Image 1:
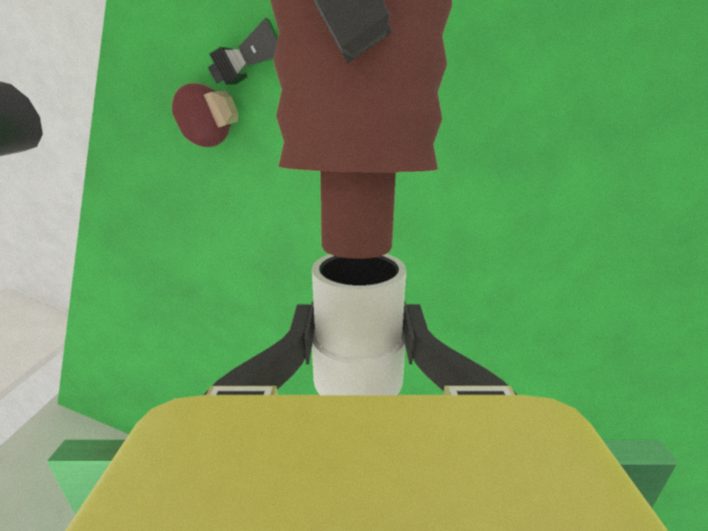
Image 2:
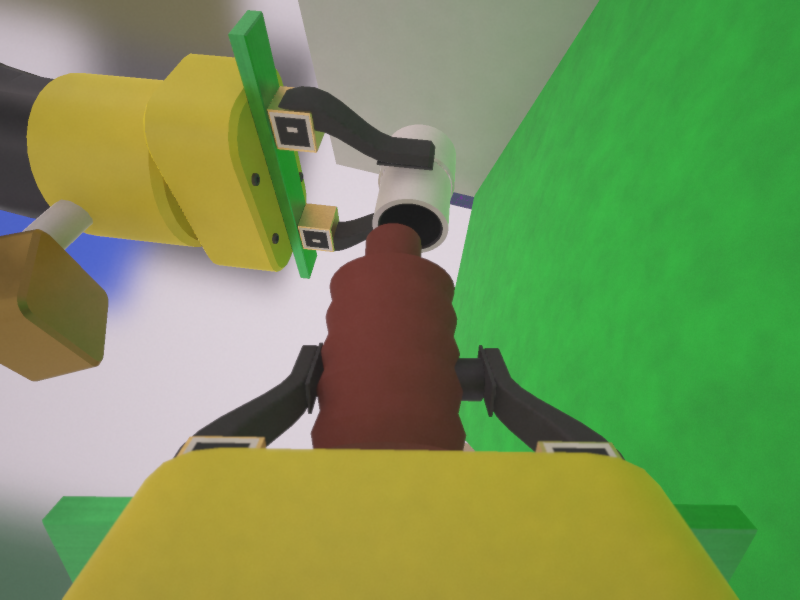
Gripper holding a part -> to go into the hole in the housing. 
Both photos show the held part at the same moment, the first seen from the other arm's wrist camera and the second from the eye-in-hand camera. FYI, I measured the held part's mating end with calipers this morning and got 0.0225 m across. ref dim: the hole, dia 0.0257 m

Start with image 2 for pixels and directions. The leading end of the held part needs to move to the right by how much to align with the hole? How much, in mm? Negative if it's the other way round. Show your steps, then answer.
Leading end at x=393, y=241, hole at x=410, y=228
Gap along the axis ≈ 9.3 mm
Pushed straight in, it lands at x=396, y=225
Its miss has a component of 14.1 px to the left
Scale that way ≈ 2.38 px/mm
Offset = 14.1 / 2.38 = 5.9 mm
=> 5.9

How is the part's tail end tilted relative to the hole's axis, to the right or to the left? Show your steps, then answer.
Leading end at x=393, y=241
50 mm back along its center line: x=390, y=353
If it were straight, that would be at x=375, y=351
The difference has a component of 15.4 px to the right
At about 2.95 px/mm, that's 15.4 / 2.95 = 5.2 mm
Its tail end leans asin(5.2 / 50) = 6° that way, so its leading end points to the left
=> right

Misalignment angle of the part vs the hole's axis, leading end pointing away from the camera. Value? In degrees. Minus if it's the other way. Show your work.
If it were straight, the part would be seen about 48° from end-on
It's seen about 49° from end-on
Its tail end leans 49 - 48 = 1° further from the camera, so its leading end points nearer to the camera
=> -1

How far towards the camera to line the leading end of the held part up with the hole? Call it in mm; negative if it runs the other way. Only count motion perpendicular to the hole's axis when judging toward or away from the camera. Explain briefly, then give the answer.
Image 2: leading end at x=393, y=241, hole at x=410, y=228
Image 1: leading end at x=356, y=248, hole at x=358, y=267
Let g be the gap along the axis, d the offset away from image 2's camera, and s the offset to the right in image 2
s ≈ -5.9 mm
In image 2 it looks 6.3 mm out along the axis: 0.72 g + 0.7 d + 0.02 s = 6.3
In image 1 it looks -0.8 mm across the axis (right is positive): 1.0 d + 0.07 s = -0.8
Solving: g = 9.3 mm, d = -0.4 mm
=> -0.4

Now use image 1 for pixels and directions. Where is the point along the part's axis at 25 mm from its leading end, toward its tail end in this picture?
x=358, y=167

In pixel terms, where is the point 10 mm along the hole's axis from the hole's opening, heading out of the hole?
x=359, y=240

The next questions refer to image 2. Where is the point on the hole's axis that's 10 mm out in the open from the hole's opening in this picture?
x=407, y=246

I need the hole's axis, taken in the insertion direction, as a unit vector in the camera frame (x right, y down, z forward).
[0.11, -0.82, 0.56]

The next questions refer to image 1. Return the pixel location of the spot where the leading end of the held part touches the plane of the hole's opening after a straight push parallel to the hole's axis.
x=356, y=274
